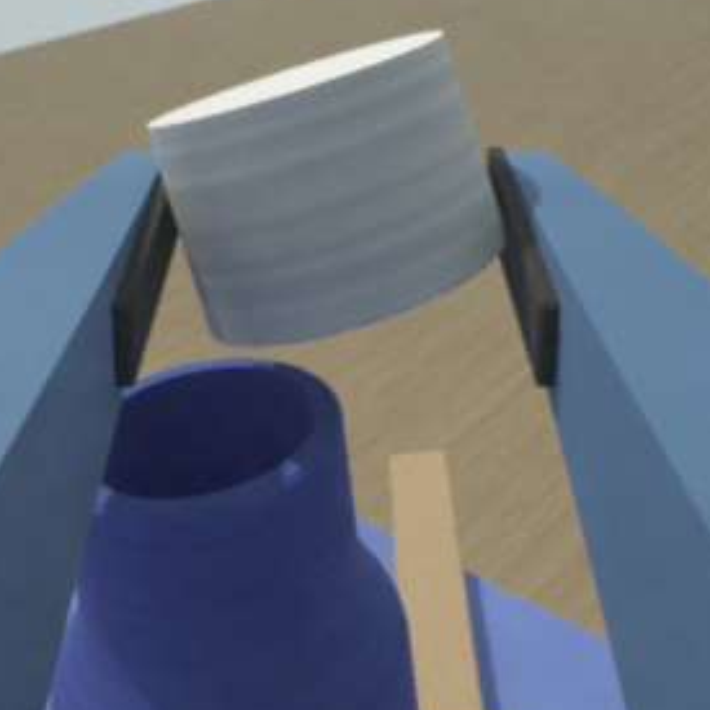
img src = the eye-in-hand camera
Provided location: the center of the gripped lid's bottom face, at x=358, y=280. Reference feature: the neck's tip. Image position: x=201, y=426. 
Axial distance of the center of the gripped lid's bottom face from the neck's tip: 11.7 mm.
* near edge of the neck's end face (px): x=199, y=509
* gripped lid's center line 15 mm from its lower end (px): x=319, y=152
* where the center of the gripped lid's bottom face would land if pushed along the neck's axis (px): x=370, y=377

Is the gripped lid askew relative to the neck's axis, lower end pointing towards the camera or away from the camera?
towards

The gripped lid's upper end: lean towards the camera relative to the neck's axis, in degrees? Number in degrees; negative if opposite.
-10

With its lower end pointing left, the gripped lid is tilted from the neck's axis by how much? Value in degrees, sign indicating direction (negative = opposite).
-10

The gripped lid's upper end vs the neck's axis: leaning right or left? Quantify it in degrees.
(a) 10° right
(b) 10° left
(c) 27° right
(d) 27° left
b

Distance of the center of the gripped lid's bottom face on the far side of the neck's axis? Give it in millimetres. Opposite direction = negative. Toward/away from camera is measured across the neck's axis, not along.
4.3

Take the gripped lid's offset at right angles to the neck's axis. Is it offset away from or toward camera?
Away

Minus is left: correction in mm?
-19.3 mm

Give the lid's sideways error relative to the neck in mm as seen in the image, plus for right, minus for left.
+19.3 mm
